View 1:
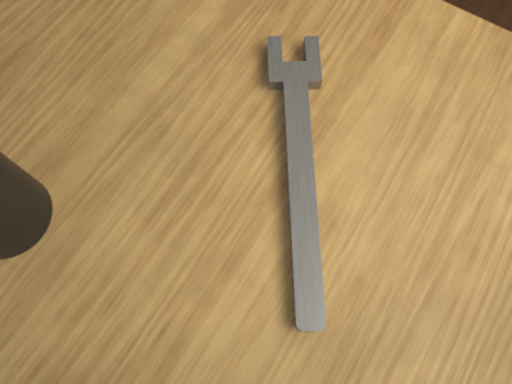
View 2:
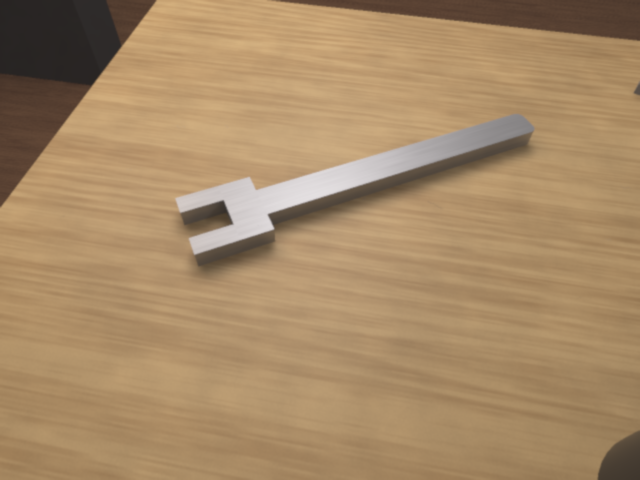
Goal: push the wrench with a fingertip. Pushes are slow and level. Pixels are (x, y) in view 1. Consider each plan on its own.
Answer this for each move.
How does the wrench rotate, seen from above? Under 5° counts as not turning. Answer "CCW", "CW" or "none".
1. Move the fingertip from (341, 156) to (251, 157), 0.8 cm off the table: CW
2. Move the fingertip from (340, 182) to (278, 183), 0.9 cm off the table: CW
